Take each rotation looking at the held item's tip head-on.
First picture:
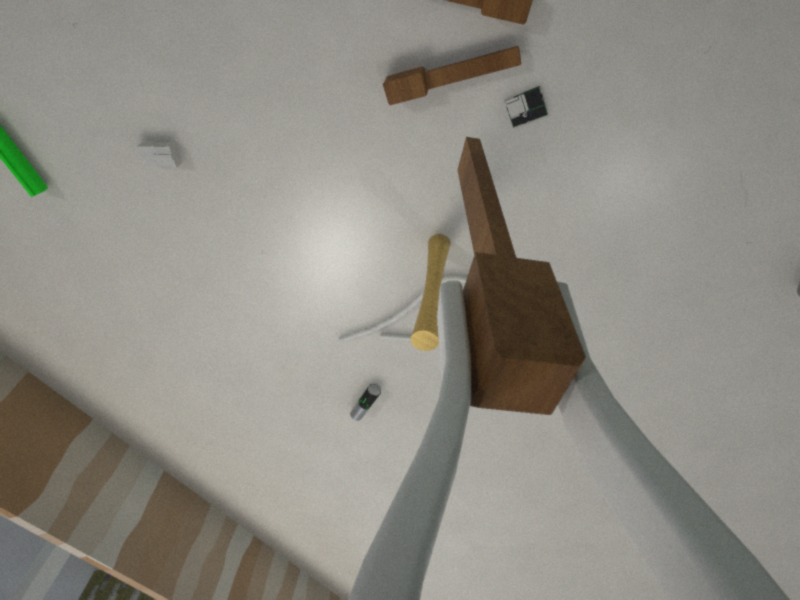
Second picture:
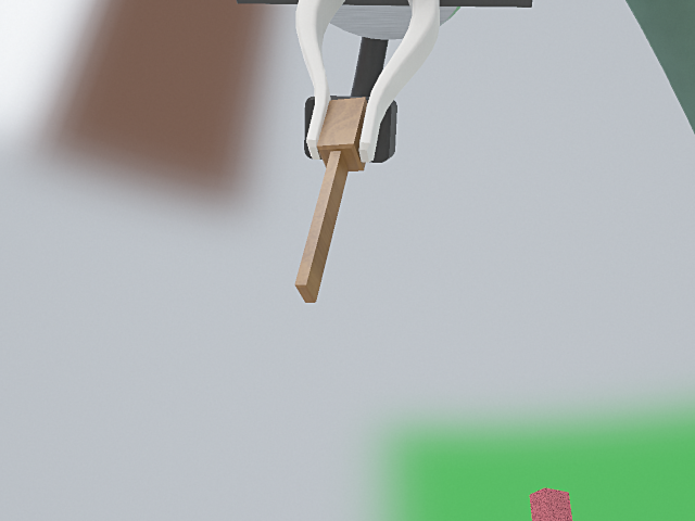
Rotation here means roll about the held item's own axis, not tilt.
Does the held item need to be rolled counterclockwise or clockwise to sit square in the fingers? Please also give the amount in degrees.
Clockwise, 9°
